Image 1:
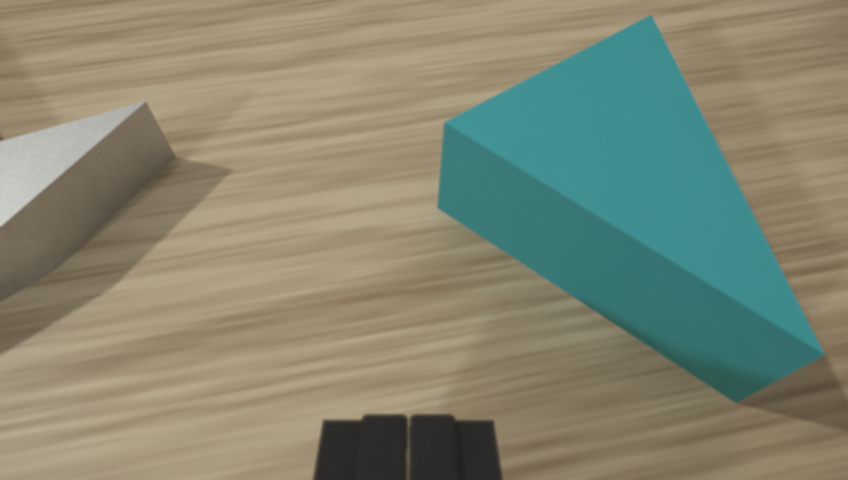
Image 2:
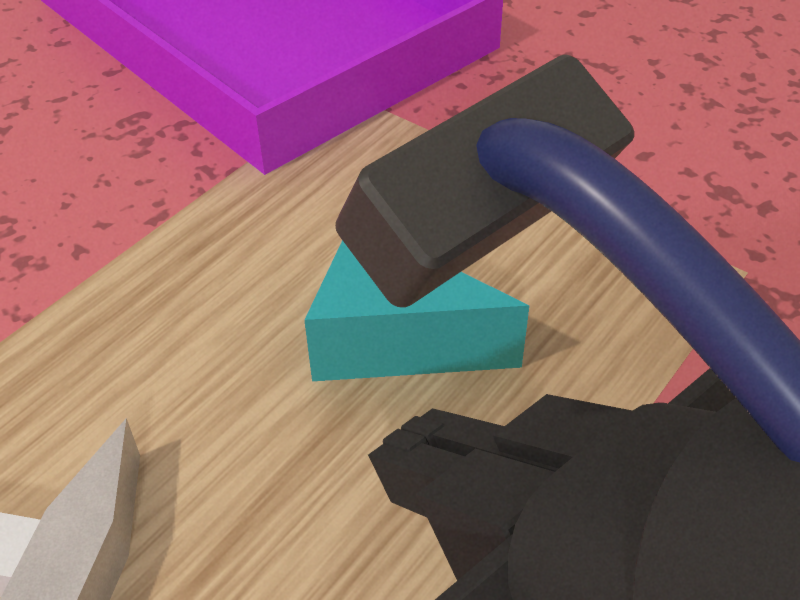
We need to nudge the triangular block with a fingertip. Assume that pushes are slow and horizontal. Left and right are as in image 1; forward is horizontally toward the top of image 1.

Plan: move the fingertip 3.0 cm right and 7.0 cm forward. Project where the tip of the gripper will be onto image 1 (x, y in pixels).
(557, 113)

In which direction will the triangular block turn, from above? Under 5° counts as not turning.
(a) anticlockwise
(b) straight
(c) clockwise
c
